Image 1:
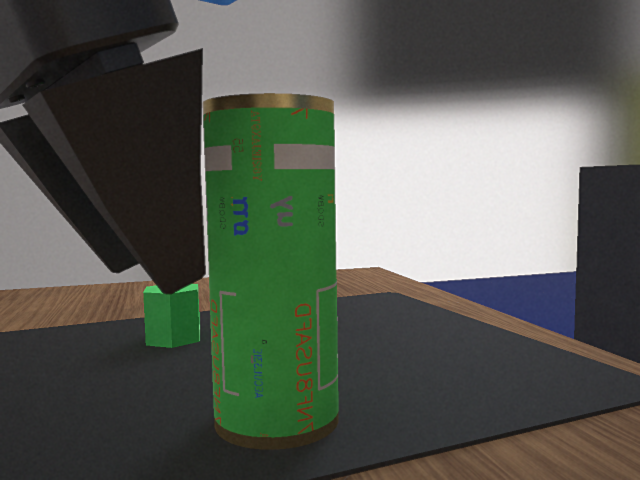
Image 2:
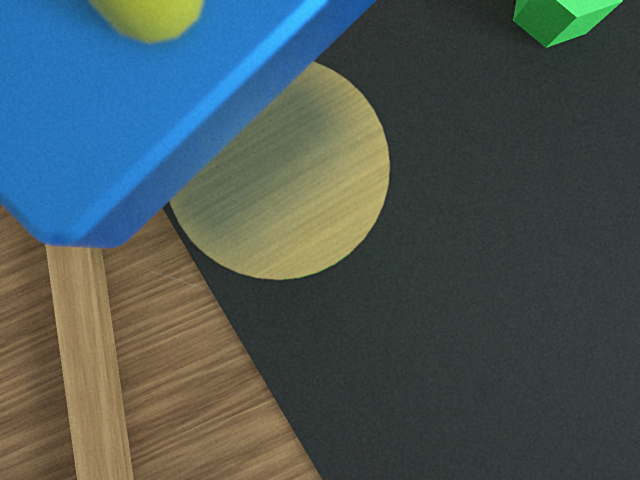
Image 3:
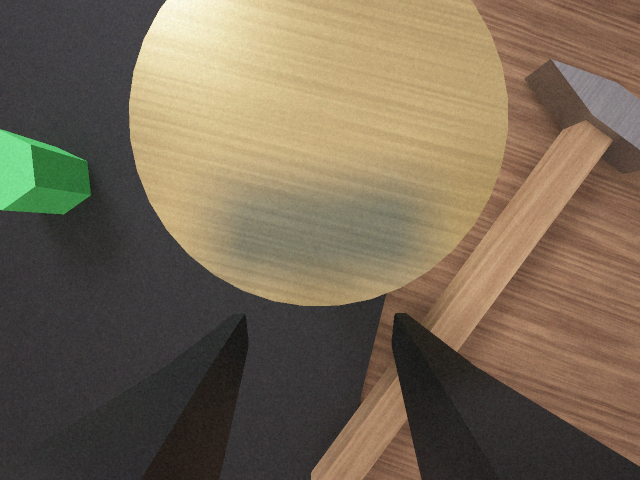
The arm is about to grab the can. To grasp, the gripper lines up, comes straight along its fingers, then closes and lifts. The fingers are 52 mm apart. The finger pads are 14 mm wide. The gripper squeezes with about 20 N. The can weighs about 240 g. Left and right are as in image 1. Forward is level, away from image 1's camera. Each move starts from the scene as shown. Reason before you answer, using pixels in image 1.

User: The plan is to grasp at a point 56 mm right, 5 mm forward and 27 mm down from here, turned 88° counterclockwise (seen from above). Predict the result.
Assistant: Open fingertips: (247, 355) and (363, 331)
Their height above the table: 42 mm
Way in: clear.
The fingers overlap it by 9 mm from their tips.
They only catch its edge, so the first finger pushes it aside.
Answer: A finger catches its edge, and pushes it aside.

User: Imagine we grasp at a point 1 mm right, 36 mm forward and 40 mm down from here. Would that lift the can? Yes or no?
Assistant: Open fingertips: (163, 339) and (211, 368)
Their height above the table: 29 mm
Way in: a finger hits the can at (215, 331).
Answer: No
